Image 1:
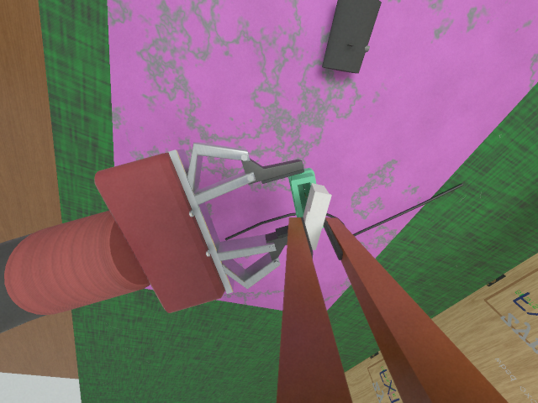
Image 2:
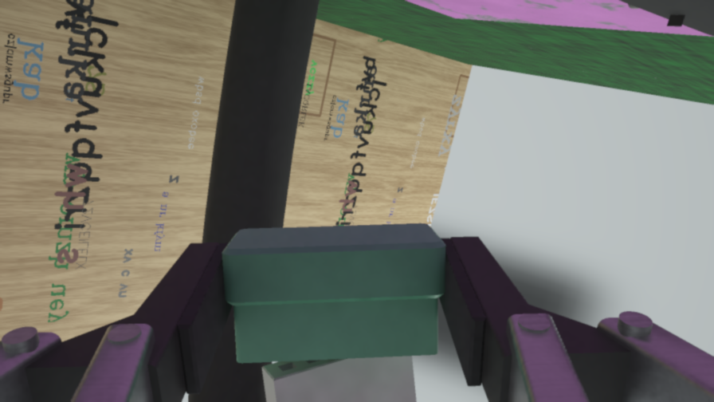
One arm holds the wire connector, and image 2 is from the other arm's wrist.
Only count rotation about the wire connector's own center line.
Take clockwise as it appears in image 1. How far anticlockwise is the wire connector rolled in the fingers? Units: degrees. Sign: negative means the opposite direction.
-11
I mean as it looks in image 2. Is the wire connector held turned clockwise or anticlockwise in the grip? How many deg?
anticlockwise, 11°
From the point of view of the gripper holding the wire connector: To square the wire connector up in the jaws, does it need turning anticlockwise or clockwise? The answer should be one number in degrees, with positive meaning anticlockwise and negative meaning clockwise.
11
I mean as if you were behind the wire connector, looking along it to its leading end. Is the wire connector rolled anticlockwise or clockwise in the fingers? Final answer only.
clockwise
